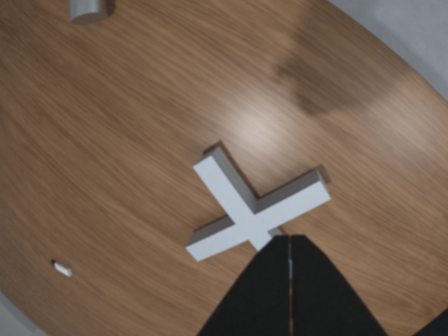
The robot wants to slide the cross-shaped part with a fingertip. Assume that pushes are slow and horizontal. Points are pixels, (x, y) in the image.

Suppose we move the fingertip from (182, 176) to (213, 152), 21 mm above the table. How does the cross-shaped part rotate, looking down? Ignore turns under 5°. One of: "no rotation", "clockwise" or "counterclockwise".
clockwise
